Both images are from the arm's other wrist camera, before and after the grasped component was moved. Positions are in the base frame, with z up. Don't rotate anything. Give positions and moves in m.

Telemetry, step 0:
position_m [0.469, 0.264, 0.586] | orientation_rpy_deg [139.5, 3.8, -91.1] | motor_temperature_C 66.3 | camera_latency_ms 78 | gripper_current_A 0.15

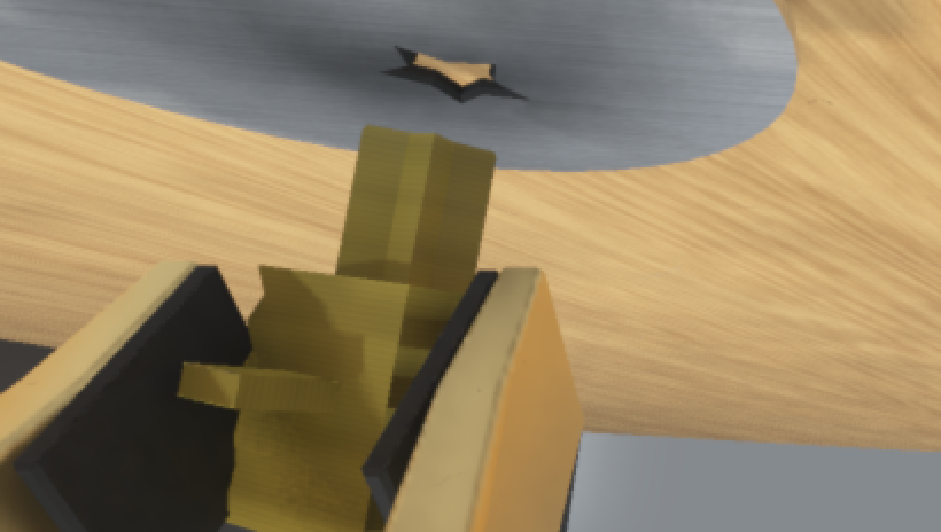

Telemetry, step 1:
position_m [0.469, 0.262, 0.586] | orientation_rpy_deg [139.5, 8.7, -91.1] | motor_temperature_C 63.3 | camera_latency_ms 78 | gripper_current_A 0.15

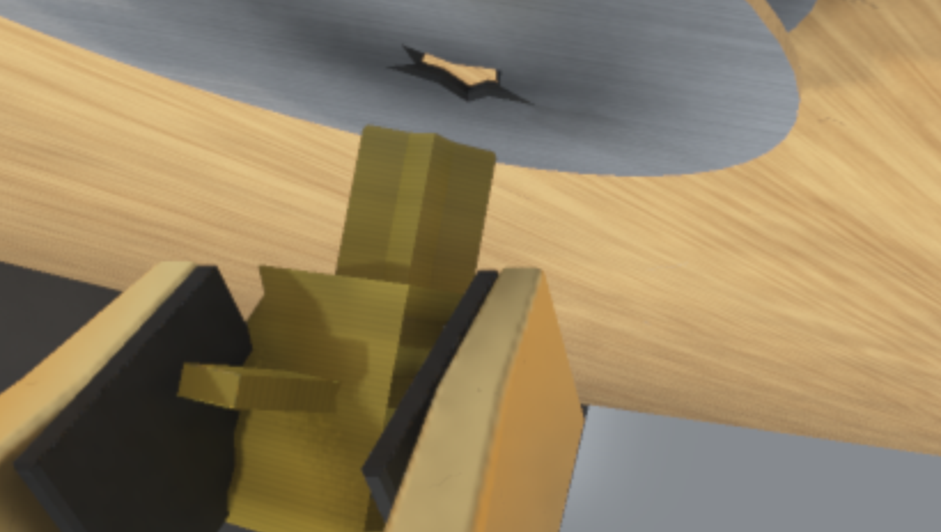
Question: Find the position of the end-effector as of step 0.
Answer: [0.469, 0.264, 0.586]
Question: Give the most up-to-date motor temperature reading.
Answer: 63.3 C
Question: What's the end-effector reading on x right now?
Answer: 0.469
